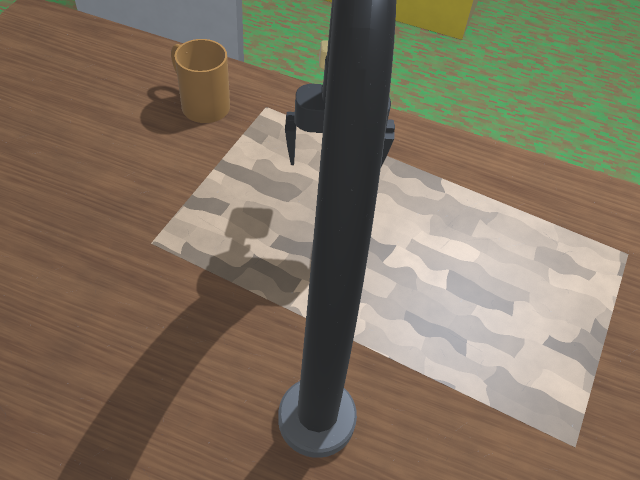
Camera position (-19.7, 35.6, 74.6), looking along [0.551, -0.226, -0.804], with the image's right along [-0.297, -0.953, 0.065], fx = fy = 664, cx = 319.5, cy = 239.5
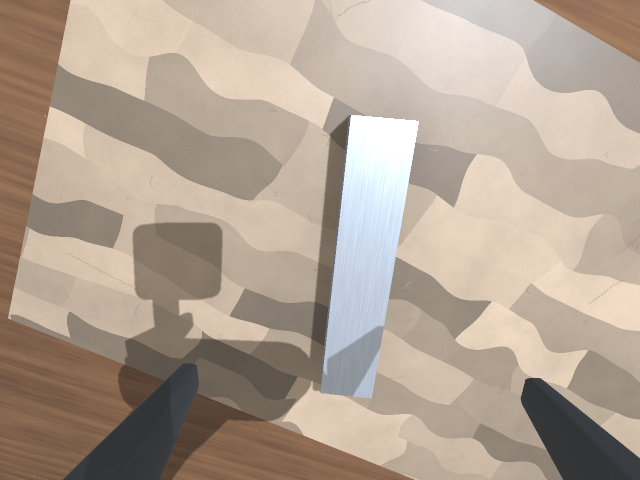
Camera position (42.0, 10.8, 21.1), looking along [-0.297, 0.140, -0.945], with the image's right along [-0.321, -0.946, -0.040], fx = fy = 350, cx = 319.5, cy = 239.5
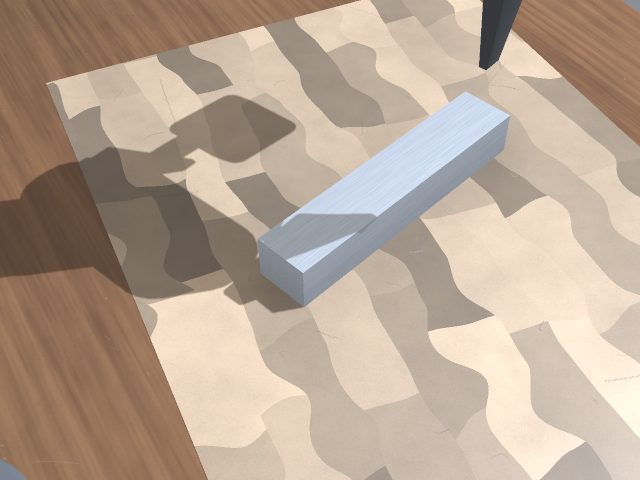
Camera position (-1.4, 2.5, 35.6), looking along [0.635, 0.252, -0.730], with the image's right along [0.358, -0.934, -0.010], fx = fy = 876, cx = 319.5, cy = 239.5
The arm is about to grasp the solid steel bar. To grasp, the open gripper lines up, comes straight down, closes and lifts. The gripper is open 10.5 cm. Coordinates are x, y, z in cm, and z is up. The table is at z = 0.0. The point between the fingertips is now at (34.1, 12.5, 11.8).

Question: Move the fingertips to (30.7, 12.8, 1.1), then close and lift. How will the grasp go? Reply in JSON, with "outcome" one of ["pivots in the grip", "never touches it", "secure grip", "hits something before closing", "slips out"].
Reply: {"outcome": "pivots in the grip"}

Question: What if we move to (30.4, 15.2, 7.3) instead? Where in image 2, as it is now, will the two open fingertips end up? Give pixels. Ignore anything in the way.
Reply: (215, 385) and (431, 394)

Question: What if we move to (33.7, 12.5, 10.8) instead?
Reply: (214, 366) and (510, 379)

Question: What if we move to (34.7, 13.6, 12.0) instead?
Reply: (157, 374) and (487, 388)

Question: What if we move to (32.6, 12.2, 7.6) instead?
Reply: (251, 336) and (487, 345)

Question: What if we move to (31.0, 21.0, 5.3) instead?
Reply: (130, 375) and (316, 383)

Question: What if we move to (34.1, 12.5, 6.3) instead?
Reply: (240, 296) and (463, 303)

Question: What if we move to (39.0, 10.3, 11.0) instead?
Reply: (207, 213) and (564, 223)
